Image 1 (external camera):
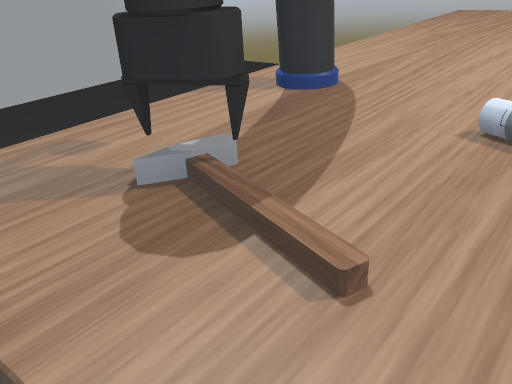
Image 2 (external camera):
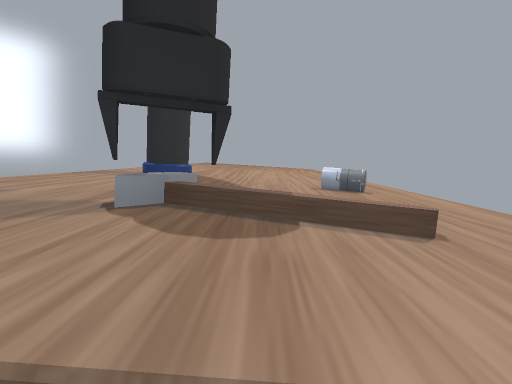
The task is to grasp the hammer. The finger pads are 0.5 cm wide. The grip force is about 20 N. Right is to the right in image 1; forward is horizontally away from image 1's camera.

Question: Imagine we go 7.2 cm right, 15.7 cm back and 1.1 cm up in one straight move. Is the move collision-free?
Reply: Yes
